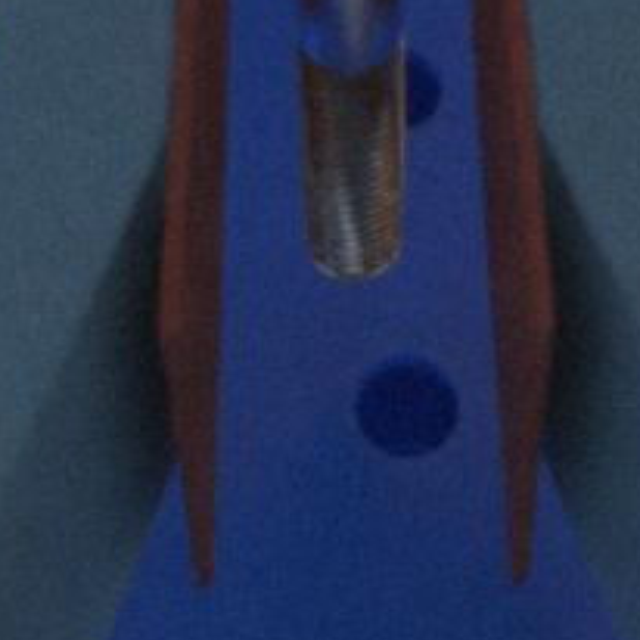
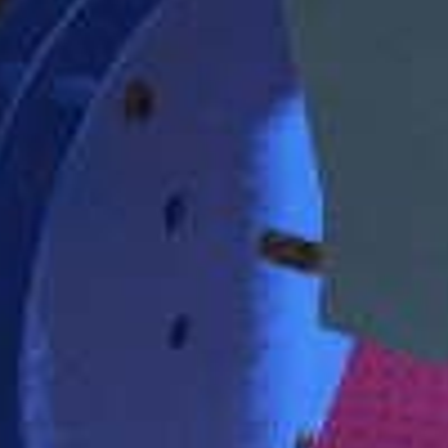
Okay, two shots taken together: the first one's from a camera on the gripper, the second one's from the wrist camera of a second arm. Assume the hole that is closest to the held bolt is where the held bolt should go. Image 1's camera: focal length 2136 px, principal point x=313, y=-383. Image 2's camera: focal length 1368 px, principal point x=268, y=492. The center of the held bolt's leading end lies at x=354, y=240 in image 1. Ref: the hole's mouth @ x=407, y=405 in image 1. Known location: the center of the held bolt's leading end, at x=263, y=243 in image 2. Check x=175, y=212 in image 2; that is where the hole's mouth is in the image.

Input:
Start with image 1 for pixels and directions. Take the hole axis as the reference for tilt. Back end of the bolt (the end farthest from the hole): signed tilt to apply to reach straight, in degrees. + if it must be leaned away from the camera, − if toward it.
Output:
-3°
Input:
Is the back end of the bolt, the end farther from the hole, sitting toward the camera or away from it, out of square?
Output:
Away from it
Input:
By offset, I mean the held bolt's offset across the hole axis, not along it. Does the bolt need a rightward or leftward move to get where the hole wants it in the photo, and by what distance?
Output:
Rightward, 3.1 mm
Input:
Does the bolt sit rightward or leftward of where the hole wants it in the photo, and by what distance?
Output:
Leftward, 3.1 mm
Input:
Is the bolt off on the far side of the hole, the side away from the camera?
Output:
Yes
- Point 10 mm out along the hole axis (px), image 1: x=406, y=337
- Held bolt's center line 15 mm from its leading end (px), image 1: x=351, y=99
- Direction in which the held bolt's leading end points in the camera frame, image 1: [0.02, 0.73, 0.68]
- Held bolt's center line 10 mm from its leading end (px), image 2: x=314, y=259
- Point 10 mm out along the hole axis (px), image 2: x=224, y=224
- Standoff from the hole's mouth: 15.9 mm
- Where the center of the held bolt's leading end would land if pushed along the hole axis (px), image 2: x=185, y=224
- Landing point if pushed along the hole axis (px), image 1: x=358, y=355
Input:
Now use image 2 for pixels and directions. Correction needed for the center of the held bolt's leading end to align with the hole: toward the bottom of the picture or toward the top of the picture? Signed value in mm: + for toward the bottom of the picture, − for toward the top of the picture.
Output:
-1.7
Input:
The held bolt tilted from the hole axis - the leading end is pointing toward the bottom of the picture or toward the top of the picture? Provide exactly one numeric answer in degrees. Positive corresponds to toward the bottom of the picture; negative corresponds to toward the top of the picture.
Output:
-3
